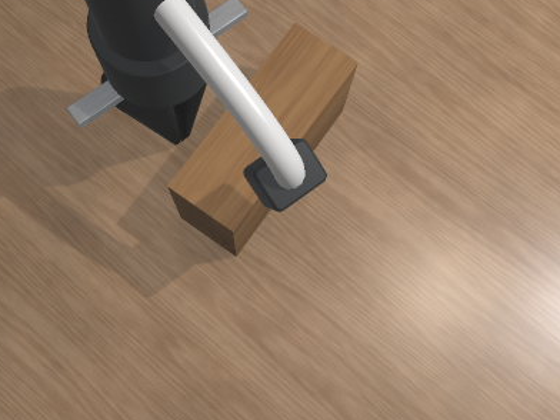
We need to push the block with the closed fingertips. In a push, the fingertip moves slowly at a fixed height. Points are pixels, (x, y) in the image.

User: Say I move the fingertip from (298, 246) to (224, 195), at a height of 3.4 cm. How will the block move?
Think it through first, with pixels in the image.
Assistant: In the image, it goes mostly left.
The center of mass is at (264, 144).
The push's line passes below the center of mass.
Pushing left, below the center of mass, turns it clockwise.
Answer: It slides, and turns clockwise by about 20° (seen from above).
